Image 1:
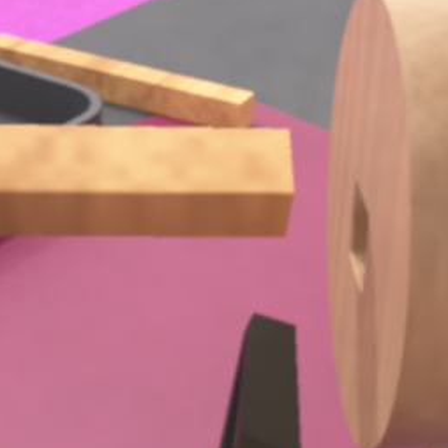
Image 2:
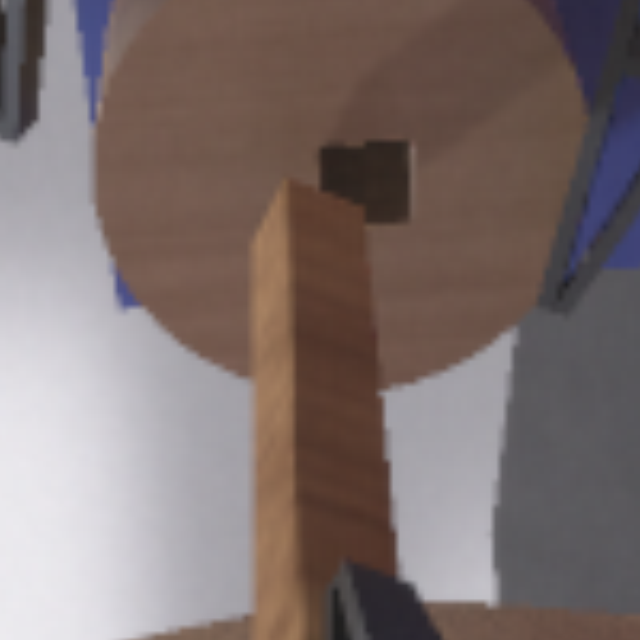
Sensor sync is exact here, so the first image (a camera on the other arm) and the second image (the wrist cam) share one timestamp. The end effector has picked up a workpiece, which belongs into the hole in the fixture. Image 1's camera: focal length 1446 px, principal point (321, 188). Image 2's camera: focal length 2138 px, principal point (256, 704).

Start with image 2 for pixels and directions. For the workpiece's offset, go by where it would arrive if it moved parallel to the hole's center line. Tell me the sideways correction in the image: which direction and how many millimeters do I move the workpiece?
Right, 6 mm
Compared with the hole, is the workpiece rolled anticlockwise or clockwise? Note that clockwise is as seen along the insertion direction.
clockwise
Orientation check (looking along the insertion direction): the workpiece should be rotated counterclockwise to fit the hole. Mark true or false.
True
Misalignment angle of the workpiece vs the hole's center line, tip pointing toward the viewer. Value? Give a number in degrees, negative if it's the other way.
0
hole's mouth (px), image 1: (358, 235)
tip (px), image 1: (286, 183)
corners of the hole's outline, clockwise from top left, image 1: (356, 181), (368, 218), (361, 292), (349, 251)
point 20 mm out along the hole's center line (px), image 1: (180, 235)
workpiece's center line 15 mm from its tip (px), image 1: (149, 182)
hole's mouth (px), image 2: (368, 185)
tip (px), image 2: (307, 229)
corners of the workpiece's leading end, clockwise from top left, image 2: (285, 175), (365, 208), (328, 281), (249, 250)
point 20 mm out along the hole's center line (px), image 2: (377, 278)
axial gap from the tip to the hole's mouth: 9 mm
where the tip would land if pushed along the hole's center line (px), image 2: (305, 191)
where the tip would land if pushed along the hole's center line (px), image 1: (363, 184)
